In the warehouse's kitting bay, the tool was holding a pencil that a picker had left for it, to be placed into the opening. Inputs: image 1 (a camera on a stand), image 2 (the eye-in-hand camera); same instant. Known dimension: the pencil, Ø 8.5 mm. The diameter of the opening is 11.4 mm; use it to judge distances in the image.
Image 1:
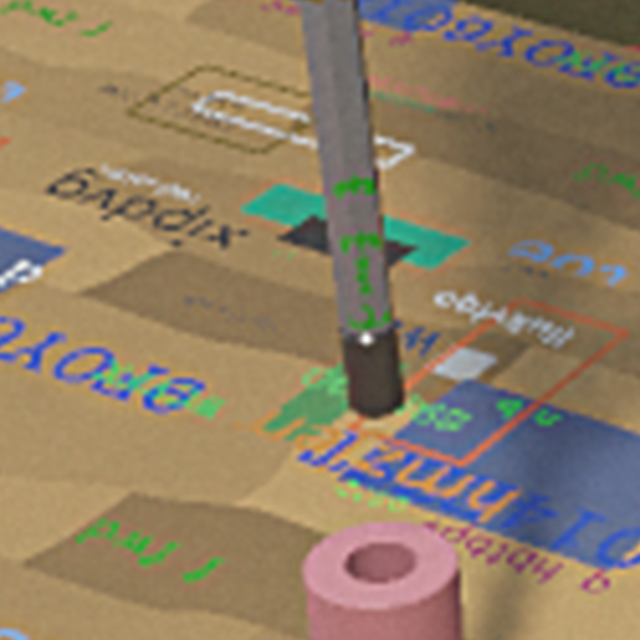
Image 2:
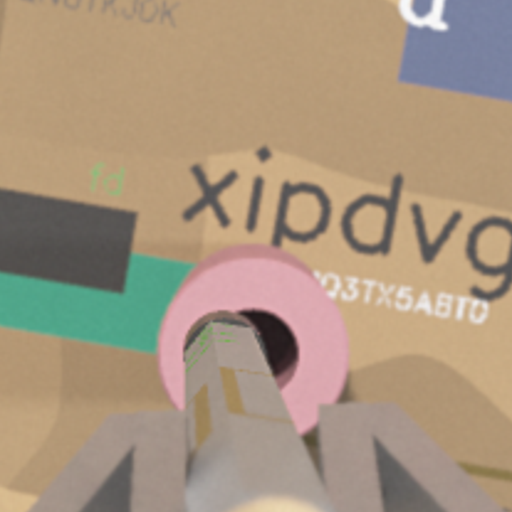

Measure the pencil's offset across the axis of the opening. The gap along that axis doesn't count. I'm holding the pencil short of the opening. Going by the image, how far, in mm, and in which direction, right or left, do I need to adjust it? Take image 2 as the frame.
3.5 mm, right
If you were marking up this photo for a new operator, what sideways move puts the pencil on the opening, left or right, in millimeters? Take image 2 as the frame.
Right, 3.5 mm
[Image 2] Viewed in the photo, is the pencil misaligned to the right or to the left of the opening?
Left
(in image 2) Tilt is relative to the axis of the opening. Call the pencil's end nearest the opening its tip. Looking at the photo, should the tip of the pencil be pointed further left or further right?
It should be pointed further right.
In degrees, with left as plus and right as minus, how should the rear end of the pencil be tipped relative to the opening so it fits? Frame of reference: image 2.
+2°
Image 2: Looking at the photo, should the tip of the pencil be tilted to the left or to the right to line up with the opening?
To the right.
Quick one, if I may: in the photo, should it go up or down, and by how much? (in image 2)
Down, 3.2 mm
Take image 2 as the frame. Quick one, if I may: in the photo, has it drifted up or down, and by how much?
Up, 3.2 mm
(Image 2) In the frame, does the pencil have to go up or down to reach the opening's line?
It has to go down in the frame.
